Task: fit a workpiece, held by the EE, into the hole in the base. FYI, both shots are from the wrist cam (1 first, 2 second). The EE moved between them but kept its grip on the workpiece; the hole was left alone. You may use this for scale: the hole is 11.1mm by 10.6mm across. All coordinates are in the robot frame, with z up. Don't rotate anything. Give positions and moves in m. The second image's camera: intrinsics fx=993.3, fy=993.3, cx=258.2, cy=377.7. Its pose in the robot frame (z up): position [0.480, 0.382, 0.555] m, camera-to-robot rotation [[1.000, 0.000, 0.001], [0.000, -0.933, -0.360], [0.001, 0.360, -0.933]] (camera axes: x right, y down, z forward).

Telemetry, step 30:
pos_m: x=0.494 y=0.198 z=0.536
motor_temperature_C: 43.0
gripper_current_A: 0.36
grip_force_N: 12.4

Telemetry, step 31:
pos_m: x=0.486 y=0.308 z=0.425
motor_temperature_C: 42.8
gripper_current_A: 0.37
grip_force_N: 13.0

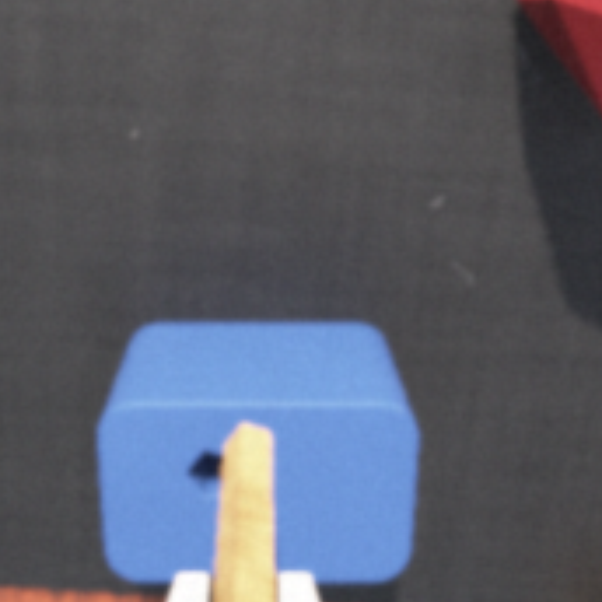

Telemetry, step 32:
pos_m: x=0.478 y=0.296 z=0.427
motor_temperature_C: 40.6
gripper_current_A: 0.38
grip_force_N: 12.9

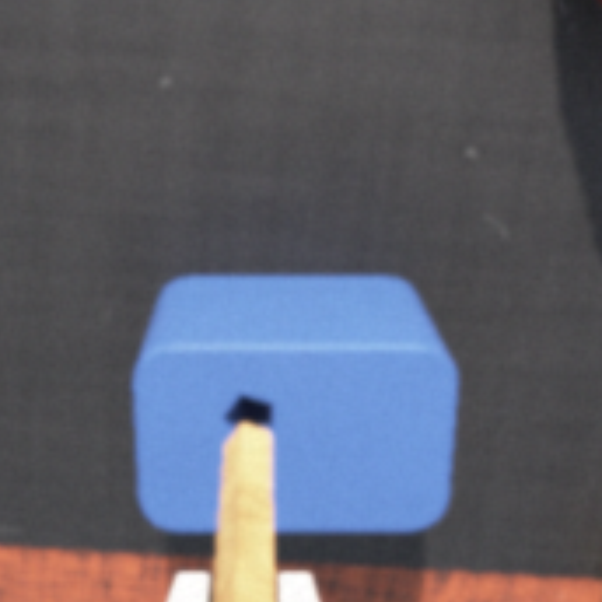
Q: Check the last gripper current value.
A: 0.38 A
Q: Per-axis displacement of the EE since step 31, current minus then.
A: x=-0.008 y=-0.012 z=0.002
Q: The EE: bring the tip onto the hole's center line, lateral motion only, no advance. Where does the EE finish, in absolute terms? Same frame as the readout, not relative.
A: x=0.478 y=0.296 z=0.427
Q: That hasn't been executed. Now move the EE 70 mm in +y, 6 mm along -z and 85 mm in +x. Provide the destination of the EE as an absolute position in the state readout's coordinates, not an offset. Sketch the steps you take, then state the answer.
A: Now at x=0.478 y=0.296 z=0.427
Move by x=0.085 y=0.070 z=-0.006
x: 0.478 + 0.085 = 0.563
y: 0.296 + 0.070 = 0.366
z: 0.427 - 0.006 = 0.421
=> x=0.563 y=0.366 z=0.421
